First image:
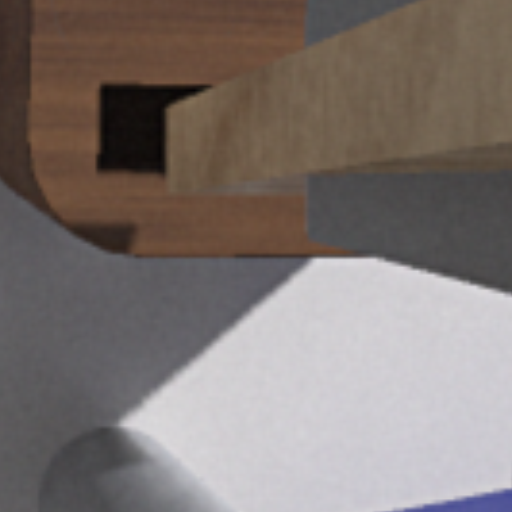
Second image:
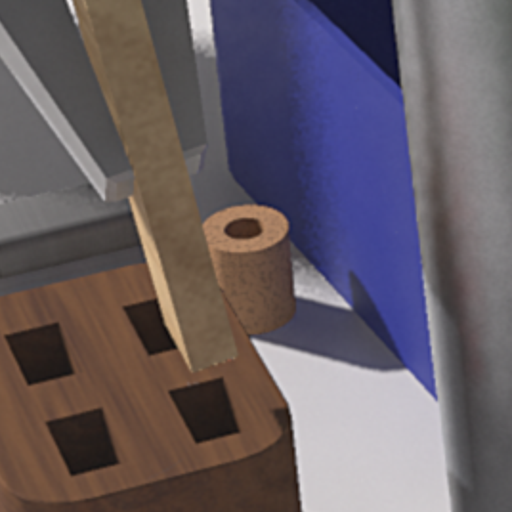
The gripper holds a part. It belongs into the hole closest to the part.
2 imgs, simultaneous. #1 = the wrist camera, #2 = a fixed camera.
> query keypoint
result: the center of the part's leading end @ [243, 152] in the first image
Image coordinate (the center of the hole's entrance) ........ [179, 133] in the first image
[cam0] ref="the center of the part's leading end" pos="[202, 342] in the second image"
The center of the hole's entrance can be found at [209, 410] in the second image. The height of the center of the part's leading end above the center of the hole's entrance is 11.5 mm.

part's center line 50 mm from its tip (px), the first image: [436, 108]
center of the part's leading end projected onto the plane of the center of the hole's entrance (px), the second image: [209, 397]
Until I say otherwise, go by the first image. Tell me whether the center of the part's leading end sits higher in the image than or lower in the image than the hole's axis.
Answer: lower
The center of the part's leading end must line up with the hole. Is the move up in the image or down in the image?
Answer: up
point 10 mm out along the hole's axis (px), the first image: [204, 139]
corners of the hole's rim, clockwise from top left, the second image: [167, 390], [223, 376], [252, 429], [195, 444]
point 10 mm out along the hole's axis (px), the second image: [203, 362]
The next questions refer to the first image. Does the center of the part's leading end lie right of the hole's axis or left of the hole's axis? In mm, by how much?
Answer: right, 3.5 mm
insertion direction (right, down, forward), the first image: [-0.30, -0.13, 0.94]
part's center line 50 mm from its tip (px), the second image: [134, 101]
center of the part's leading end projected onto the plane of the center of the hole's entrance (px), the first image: [212, 144]
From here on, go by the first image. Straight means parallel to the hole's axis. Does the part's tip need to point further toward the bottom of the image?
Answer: No
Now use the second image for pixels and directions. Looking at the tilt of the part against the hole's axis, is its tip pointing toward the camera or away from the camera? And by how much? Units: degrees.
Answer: away, 4 degrees
